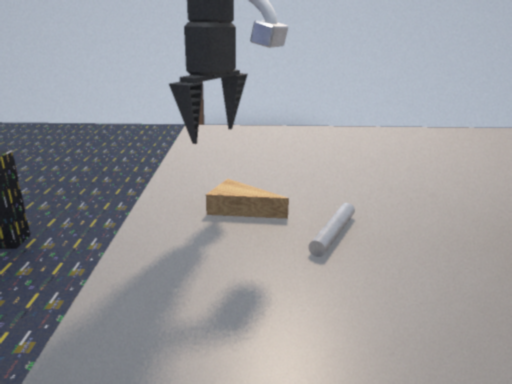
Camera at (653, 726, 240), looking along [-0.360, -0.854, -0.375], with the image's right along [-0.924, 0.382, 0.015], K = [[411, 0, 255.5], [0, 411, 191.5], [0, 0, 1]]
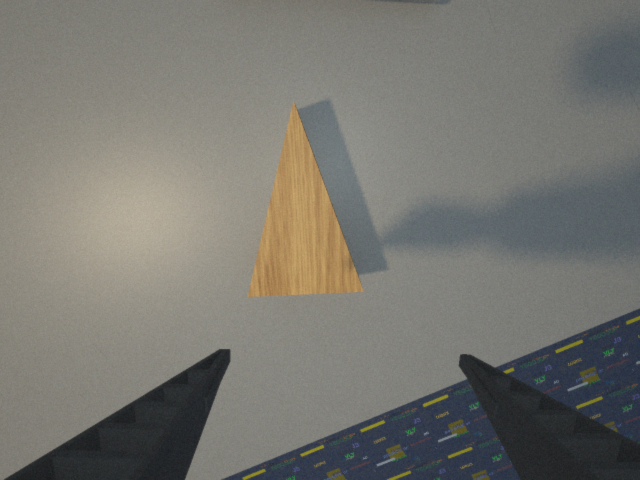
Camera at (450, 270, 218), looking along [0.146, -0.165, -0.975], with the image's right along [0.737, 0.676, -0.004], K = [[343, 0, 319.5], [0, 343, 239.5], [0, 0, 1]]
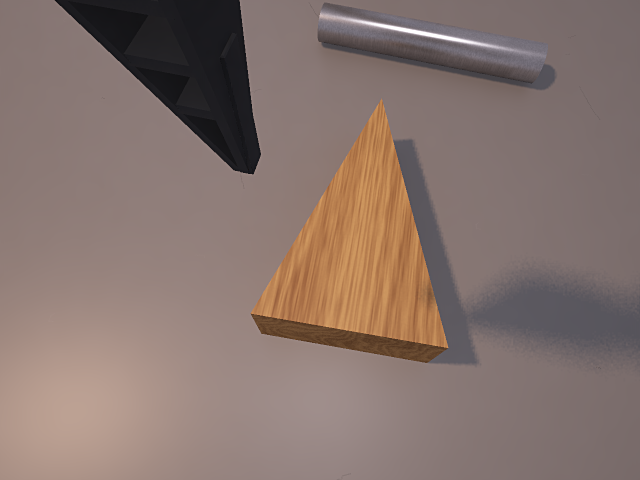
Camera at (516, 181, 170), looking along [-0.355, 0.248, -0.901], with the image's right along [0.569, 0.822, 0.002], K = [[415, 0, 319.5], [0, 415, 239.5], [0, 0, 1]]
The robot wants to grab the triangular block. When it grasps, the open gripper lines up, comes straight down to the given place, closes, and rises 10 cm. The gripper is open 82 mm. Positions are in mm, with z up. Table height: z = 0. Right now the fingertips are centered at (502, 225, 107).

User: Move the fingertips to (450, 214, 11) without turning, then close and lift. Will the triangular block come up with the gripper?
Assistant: No
